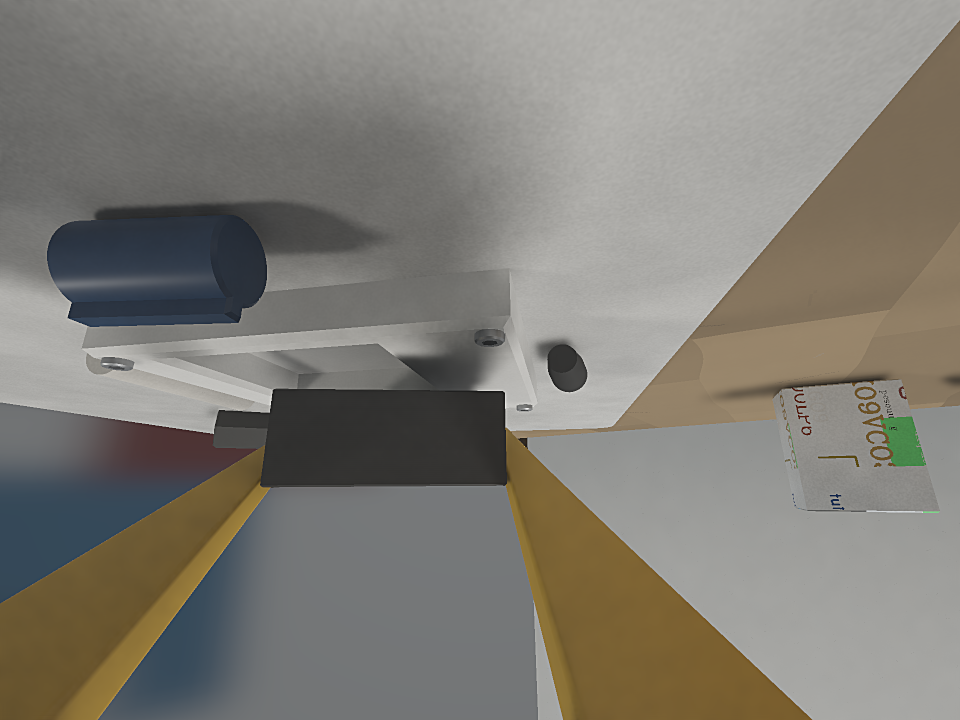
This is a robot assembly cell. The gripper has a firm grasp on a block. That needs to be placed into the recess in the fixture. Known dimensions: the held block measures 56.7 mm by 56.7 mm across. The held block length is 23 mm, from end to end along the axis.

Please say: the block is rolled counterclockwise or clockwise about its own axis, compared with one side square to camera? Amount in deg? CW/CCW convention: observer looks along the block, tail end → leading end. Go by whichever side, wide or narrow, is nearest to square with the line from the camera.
Counterclockwise, 6 deg
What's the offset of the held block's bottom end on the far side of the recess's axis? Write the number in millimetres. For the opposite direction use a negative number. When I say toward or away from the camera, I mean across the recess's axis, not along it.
-9.9
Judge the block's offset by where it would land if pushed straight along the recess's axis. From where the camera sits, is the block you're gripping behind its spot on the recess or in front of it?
In front
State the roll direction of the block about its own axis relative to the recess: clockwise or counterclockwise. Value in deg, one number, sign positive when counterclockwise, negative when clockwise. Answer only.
-15
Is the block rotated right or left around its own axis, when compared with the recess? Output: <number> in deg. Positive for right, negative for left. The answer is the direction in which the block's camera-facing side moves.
15
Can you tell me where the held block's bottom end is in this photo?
(402, 409)
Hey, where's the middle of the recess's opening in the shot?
(324, 381)
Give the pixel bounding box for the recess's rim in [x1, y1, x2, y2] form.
[162, 346, 440, 402]
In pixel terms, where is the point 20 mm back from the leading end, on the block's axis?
(399, 475)
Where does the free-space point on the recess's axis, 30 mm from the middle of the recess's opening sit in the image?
(315, 477)
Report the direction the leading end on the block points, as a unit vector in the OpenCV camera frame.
[-0.01, -0.96, 0.28]
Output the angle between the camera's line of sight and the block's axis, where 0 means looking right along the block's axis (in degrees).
80 deg
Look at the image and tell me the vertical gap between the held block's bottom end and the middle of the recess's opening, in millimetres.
9.9 mm
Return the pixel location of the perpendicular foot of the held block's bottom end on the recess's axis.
(321, 411)
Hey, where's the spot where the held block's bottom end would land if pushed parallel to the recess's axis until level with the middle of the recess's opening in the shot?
(403, 378)
